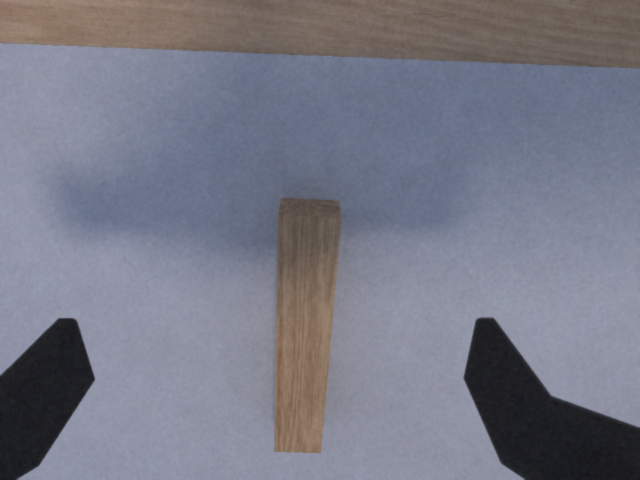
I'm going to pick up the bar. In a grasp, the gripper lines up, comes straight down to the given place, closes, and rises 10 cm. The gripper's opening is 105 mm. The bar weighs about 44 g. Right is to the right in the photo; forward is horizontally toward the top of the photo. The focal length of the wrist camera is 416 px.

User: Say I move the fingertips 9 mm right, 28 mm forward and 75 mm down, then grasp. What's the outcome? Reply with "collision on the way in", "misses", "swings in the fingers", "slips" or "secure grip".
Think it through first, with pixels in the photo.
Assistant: Open fingertips: [183, 170] and [441, 171]
Their height above the table: 11 mm
Way in: clear.
Between the pads: nothing. They close 4 mm to the side of it.
Answer: misses

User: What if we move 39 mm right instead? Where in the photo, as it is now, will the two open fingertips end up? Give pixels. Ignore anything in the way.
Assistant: [231, 350] and [611, 349]

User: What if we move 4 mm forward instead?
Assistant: [82, 339] and [471, 338]

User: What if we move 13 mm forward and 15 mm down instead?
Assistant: [101, 281] and [459, 281]

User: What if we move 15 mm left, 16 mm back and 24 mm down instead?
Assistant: [87, 339] and [394, 339]

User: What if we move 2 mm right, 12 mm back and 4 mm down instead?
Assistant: [111, 373] and [466, 372]

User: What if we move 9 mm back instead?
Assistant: [94, 375] and [464, 374]

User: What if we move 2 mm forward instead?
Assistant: [84, 345] and [470, 344]
